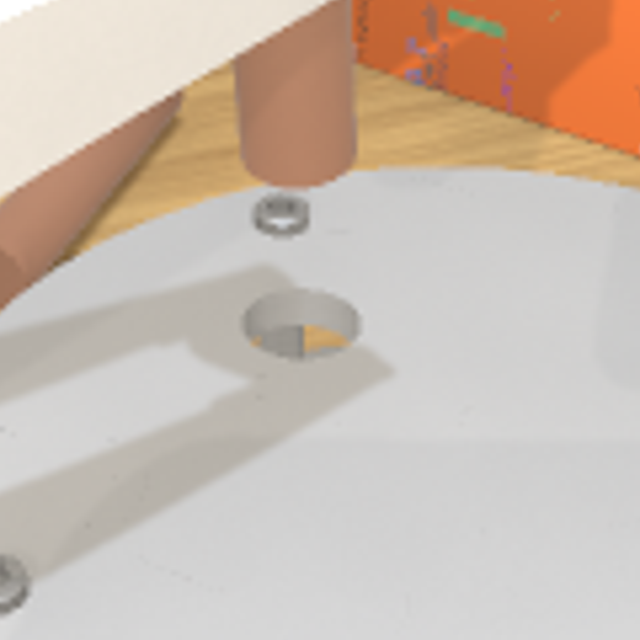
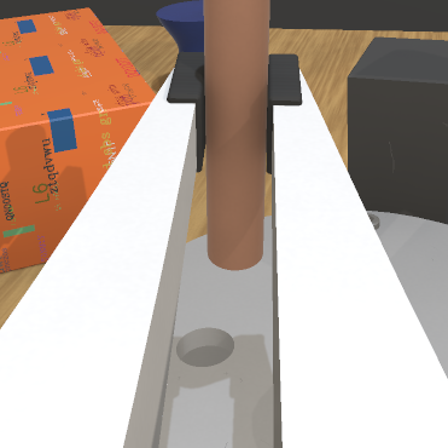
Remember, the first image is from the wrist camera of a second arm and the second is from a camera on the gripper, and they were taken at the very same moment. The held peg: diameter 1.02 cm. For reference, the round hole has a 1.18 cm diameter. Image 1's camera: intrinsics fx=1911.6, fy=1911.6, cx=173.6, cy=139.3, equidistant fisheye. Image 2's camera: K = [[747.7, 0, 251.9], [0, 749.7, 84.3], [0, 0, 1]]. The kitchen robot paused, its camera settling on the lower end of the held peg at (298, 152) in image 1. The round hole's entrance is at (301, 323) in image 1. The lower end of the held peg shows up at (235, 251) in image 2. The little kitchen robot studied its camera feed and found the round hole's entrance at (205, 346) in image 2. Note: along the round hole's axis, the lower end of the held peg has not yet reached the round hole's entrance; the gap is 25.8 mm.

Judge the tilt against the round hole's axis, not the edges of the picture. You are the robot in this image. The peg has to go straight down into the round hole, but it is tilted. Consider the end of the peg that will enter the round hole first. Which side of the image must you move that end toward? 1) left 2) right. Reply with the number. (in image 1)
1

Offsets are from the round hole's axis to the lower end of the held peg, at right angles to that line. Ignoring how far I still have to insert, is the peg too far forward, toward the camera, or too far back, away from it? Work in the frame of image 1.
It's too far forward.

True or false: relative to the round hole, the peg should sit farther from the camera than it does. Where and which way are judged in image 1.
True

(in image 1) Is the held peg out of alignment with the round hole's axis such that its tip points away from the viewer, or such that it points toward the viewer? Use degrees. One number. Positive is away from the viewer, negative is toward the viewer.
7

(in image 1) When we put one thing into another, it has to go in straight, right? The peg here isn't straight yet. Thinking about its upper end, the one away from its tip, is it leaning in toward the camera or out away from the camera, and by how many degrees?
In toward the camera, 7 degrees.
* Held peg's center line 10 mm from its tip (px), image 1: (293, 58)
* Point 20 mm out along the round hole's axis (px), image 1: (304, 150)
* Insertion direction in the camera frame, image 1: [0.02, 0.86, 0.51]
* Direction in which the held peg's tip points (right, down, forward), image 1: [0.09, 0.79, 0.61]
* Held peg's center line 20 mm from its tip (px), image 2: (235, 158)
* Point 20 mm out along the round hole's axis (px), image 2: (197, 261)
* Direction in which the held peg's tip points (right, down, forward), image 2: [-0.02, 0.89, 0.45]
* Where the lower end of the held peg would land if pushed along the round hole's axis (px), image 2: (243, 366)
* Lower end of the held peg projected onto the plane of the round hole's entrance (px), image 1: (295, 385)
